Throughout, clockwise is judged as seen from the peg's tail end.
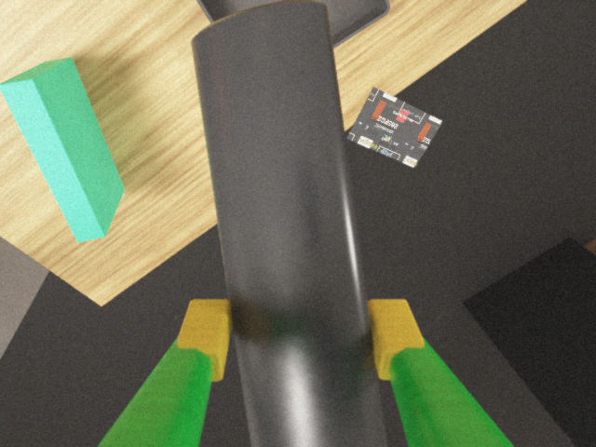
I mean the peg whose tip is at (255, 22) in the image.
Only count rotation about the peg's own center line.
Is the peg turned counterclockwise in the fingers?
Yes
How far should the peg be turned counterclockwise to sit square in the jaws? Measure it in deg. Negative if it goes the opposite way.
-20
